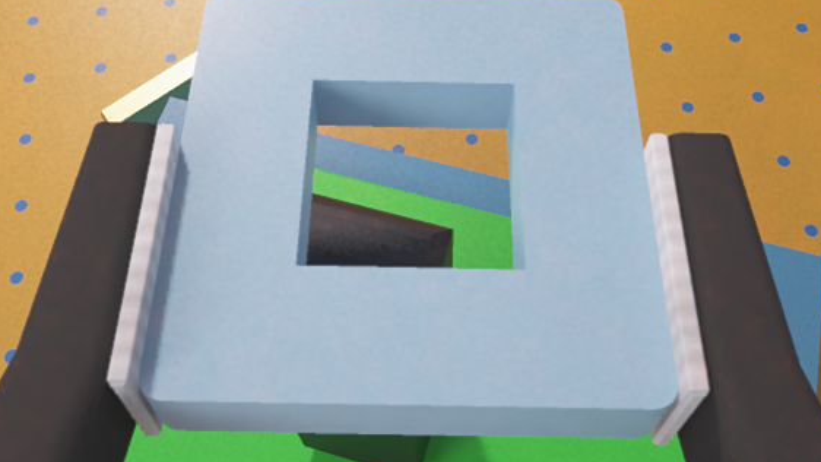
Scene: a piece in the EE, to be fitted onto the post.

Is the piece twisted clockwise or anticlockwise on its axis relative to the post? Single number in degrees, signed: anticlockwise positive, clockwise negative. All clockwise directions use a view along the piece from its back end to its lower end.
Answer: +15

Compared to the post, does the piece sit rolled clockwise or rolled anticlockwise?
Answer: anticlockwise

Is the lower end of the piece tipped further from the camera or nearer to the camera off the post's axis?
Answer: nearer

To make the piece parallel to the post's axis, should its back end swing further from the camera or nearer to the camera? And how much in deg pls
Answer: nearer, 4°

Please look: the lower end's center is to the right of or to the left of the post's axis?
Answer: right

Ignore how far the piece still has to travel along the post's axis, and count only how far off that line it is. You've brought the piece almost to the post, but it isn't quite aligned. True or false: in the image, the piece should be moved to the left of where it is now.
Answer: True

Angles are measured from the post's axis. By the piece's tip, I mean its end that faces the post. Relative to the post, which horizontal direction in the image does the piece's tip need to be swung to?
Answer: Right

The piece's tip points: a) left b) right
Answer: a

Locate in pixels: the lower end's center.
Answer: x=410, y=211

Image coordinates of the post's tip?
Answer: x=351, y=276

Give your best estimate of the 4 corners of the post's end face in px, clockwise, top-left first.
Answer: x=310, y=201, x=432, y=233, x=395, y=358, x=265, y=321

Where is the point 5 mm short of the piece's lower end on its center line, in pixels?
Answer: x=411, y=186

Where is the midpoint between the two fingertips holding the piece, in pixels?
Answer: x=412, y=166

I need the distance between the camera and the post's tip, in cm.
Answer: 11.3 cm

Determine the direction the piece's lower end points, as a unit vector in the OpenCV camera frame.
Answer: [-0.02, 0.59, 0.81]

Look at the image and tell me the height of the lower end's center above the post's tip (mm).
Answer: 15.3 mm
